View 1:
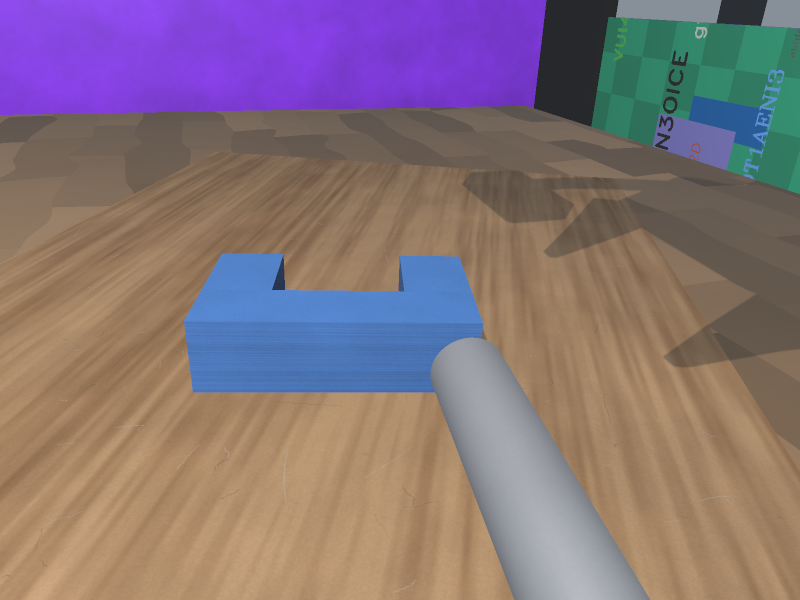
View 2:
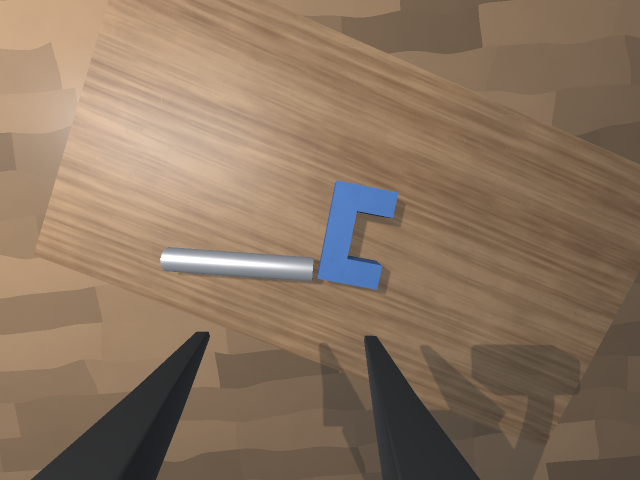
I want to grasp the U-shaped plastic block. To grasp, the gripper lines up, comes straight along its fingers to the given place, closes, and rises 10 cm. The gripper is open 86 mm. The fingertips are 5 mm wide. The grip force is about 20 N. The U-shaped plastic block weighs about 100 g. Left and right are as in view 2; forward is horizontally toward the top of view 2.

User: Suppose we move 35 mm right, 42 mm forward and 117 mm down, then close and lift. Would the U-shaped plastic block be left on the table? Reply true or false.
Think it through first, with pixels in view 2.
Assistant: Open fingertips: [293, 238] and [378, 240]
Their height above the table: 20 mm
Way in: clear.
The fingers overlap it by 9 mm from their tips.
Width at the pads: 26 mm
Once gripped, the pads press on it about 10° from head-on.
Weight: about 100 g
Center of mass: [350, 234]
The pads can hold that.
Answer: false

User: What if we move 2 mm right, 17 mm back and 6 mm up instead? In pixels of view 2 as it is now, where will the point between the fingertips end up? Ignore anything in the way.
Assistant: [289, 371]

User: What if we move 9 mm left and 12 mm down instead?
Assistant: [274, 326]
